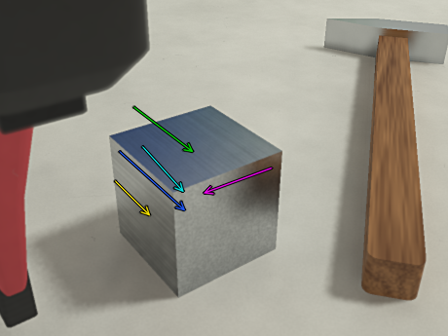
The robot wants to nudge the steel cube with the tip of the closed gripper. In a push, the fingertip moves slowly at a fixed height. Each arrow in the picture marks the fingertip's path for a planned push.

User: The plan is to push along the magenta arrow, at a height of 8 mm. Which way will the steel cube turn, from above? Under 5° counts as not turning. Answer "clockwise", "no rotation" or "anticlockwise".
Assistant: anticlockwise
